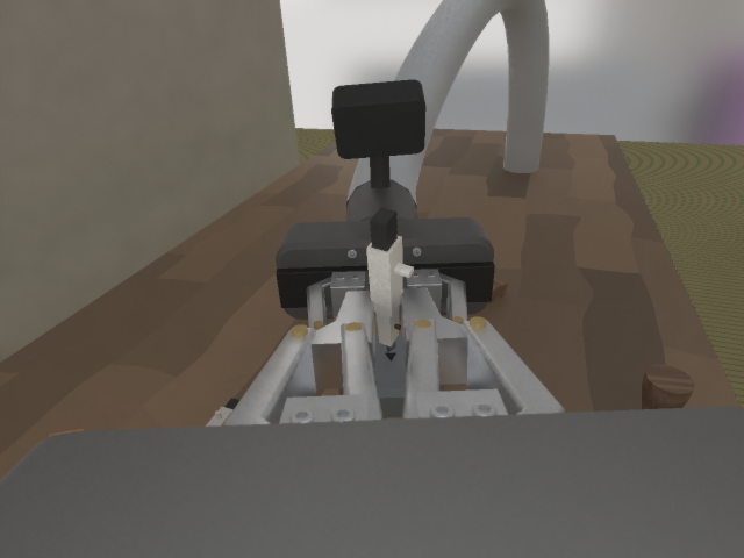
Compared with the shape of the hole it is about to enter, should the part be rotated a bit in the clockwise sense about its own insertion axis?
No

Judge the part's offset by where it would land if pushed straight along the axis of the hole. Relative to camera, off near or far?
Far

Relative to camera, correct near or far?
Near
